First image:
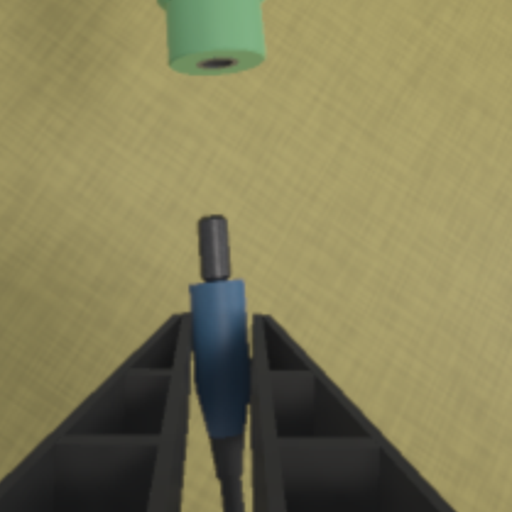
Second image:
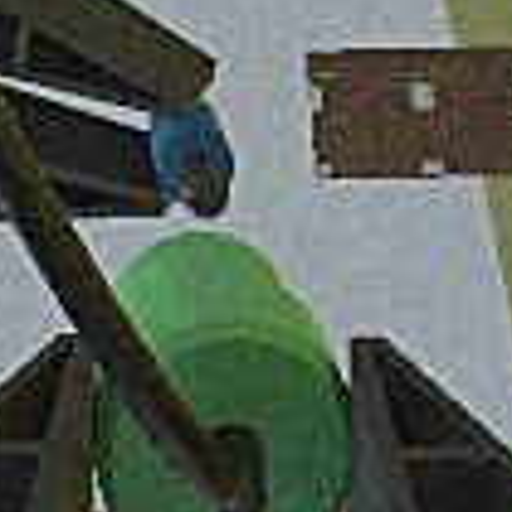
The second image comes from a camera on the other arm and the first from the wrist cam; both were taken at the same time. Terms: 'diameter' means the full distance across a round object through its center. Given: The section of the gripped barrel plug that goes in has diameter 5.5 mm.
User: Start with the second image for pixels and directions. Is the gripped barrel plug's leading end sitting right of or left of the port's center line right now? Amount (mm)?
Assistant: Right, 5 mm
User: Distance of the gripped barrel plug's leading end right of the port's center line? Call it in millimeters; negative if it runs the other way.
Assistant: 5
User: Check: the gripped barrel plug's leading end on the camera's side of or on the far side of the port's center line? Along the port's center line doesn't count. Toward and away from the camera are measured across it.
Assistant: Camera's side
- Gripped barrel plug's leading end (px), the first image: (212, 215)
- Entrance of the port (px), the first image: (217, 63)
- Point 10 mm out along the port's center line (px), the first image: (221, 115)
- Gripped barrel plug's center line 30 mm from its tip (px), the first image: (224, 406)
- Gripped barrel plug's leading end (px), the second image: (207, 199)
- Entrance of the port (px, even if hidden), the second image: (196, 325)
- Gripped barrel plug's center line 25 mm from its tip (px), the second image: (184, 132)
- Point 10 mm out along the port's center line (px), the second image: (186, 282)
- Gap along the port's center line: 27 mm
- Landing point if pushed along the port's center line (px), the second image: (240, 298)
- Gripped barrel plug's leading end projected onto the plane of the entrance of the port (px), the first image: (202, 70)
